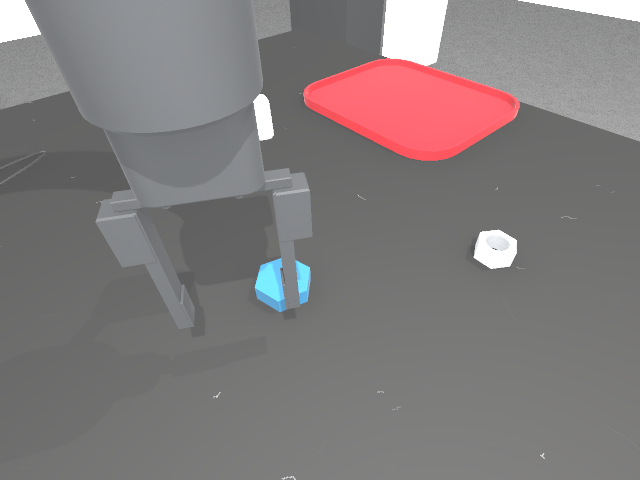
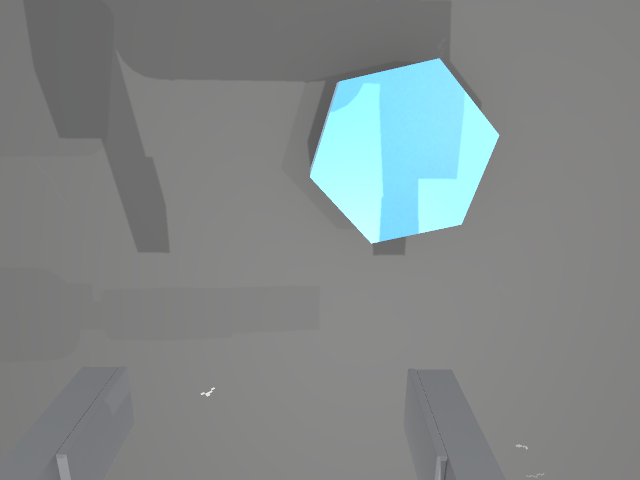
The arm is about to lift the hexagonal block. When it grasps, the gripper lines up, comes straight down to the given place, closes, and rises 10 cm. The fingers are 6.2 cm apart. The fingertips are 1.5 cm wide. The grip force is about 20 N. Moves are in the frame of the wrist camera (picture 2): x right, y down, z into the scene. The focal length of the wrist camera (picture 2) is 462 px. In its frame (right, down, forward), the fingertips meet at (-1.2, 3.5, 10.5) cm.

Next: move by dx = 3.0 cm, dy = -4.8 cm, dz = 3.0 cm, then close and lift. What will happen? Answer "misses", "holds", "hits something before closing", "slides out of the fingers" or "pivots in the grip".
holds
